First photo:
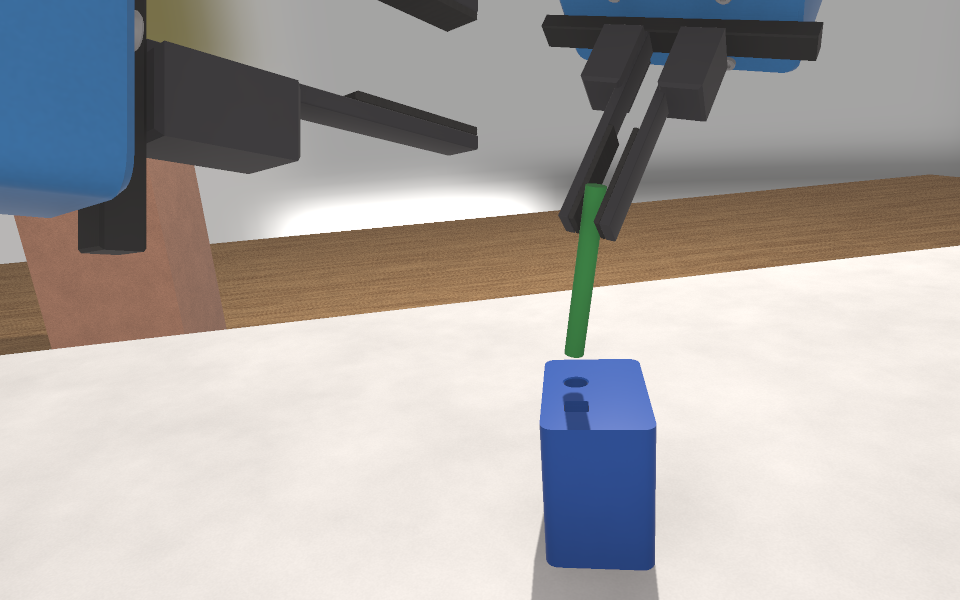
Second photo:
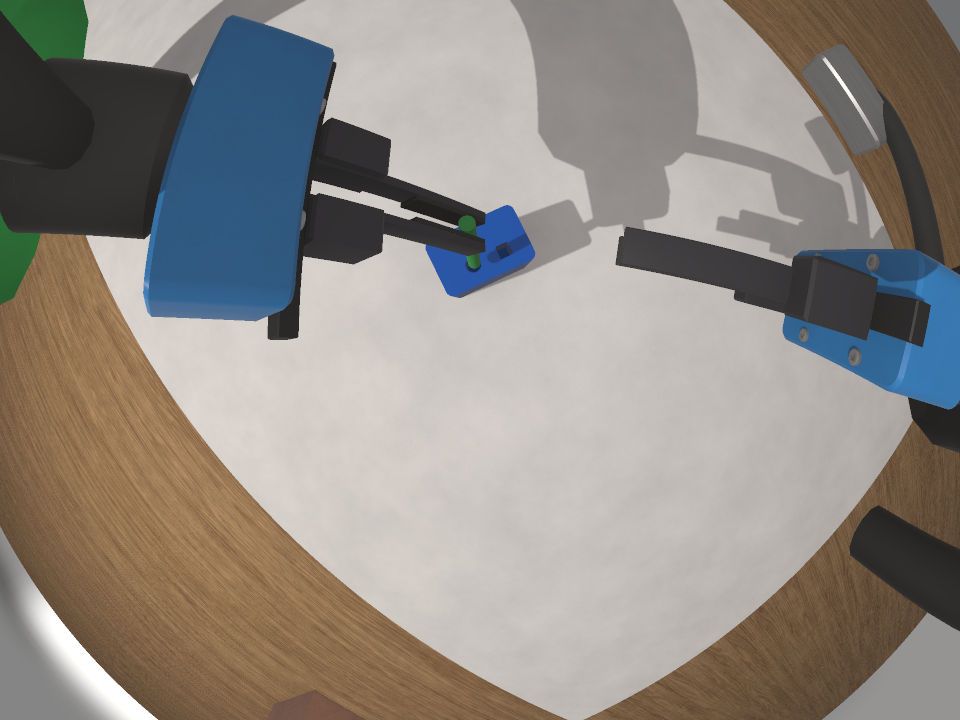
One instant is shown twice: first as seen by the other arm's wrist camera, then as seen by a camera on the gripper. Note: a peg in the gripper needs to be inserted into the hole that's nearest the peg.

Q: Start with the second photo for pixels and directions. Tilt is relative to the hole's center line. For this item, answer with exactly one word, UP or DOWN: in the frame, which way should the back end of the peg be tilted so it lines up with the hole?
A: DOWN
